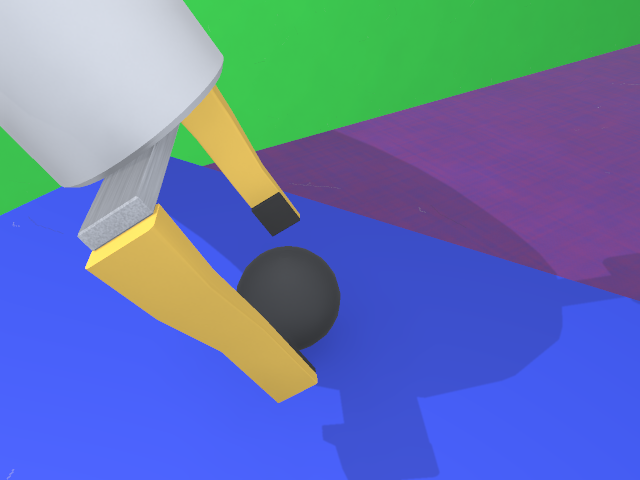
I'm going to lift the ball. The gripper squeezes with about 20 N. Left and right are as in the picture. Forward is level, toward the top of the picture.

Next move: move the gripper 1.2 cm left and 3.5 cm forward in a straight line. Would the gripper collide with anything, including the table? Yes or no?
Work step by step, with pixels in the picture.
Path of the gripper's tip: [290, 291] to [266, 243]
Height above the table: 2.3 cm to 2.3 cm
After 2.8 cm, a finger hits the ball at [285, 318].
Answer: Yes
